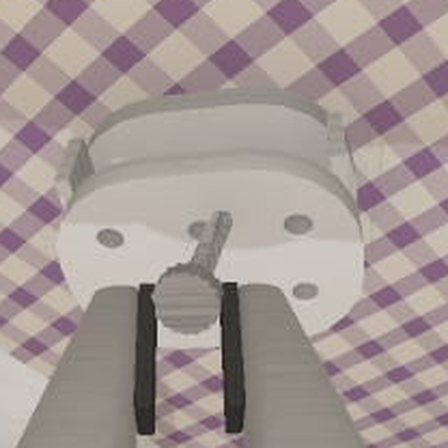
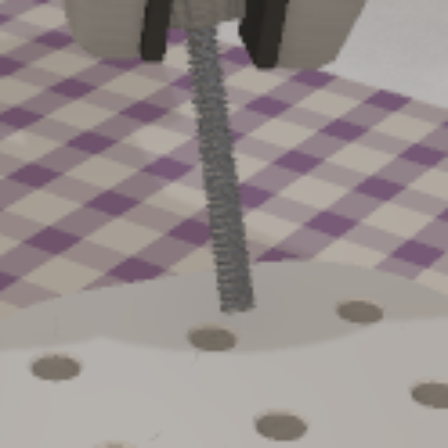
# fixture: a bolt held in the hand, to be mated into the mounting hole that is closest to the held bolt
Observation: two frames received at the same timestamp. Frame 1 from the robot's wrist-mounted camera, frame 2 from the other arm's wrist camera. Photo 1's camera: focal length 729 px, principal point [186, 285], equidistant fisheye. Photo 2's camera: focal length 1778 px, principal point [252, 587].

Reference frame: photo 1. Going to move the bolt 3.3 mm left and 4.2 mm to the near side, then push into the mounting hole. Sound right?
Not yet. That move goes the wrong way. Tilt the bolt's back end 7° right and 20° to the far side, pivoting on its leading end. Move the bolt 3.3 mm left and 4.2 mm to the far side. Then guide it straight in.
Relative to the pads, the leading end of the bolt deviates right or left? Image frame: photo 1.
Right
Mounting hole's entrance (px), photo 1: [202, 233]
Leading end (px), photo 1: [221, 220]
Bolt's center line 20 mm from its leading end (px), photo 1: [202, 266]
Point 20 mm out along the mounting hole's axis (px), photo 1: [191, 316]
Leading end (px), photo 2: [238, 308]
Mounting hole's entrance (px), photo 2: [213, 336]
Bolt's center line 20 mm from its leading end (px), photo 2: [212, 119]
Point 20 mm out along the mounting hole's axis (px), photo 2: [221, 162]
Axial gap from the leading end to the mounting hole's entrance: 0.8 mm
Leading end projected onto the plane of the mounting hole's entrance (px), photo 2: [237, 315]
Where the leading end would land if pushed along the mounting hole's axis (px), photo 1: [222, 217]
